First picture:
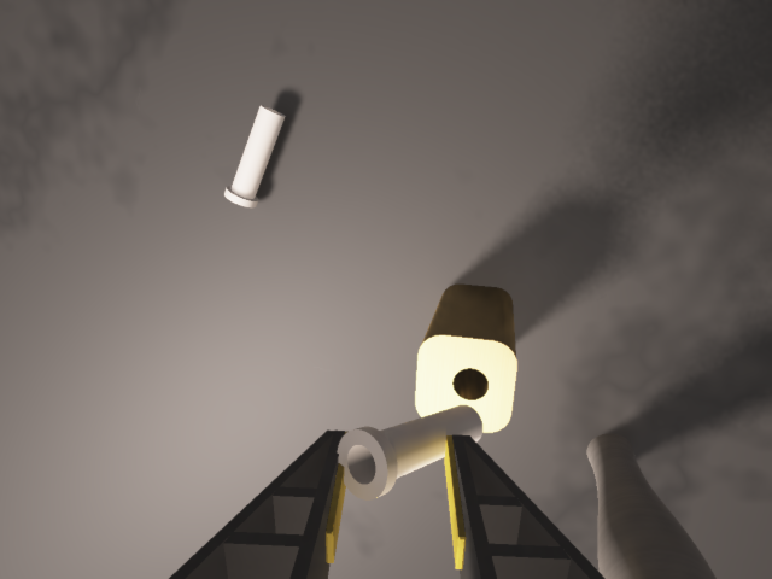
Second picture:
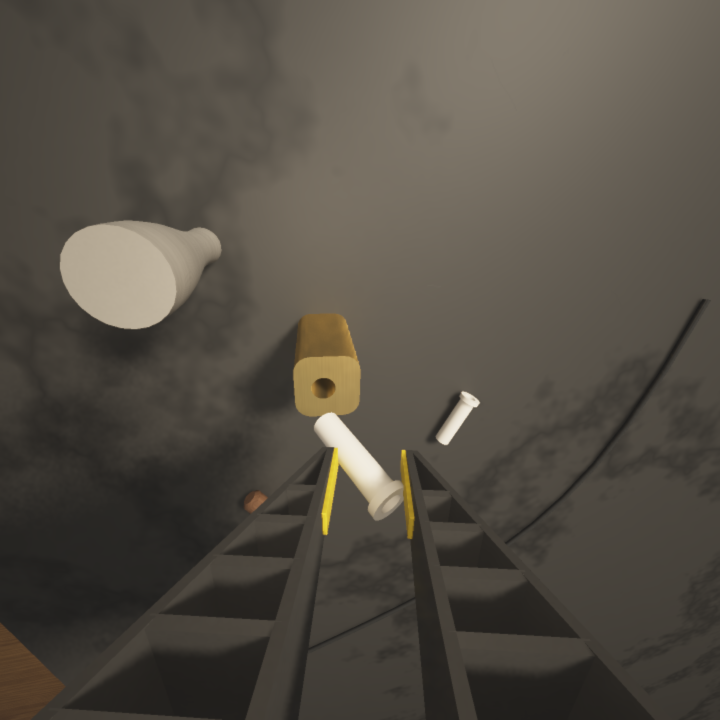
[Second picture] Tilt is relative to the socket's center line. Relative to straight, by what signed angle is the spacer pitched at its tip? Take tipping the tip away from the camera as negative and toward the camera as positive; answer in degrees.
+14°
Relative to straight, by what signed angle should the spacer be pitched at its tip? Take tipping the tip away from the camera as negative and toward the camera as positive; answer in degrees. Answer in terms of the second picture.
-14°
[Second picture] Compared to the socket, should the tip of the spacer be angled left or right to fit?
Right.
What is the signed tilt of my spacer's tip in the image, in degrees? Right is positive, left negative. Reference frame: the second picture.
-28°
